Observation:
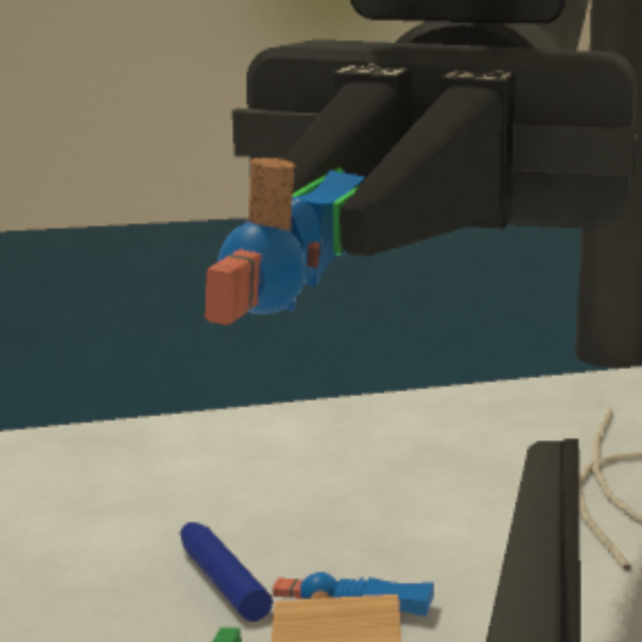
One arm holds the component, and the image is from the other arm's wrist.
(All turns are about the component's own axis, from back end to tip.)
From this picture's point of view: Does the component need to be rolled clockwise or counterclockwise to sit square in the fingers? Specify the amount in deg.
Counterclockwise, 7°
